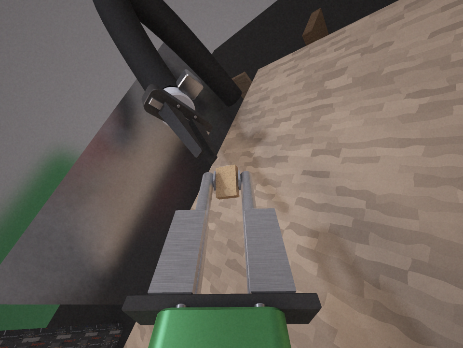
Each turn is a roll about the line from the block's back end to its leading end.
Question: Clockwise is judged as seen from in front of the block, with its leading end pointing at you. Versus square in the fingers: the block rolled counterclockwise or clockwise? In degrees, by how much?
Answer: Clockwise, 18 deg
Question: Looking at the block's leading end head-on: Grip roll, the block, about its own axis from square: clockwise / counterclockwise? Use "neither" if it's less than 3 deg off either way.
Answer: Clockwise
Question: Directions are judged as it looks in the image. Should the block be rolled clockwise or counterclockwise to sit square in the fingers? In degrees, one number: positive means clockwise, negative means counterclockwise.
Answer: 18
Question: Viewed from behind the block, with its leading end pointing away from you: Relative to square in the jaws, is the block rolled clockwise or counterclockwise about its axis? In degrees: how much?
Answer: Counterclockwise, 18 deg
